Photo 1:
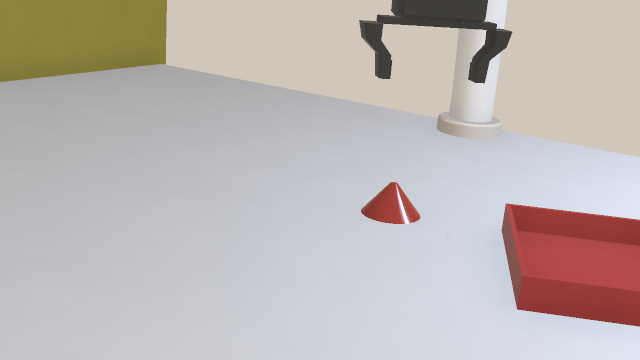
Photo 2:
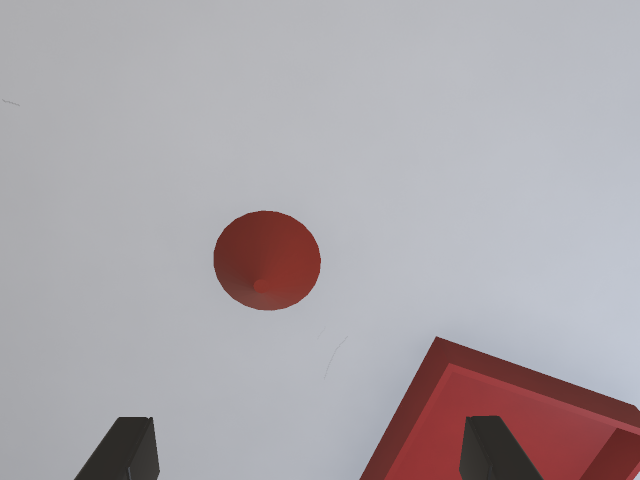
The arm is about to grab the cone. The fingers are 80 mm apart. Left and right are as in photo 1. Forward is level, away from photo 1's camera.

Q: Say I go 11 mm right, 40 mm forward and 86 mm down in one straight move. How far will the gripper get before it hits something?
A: All the way
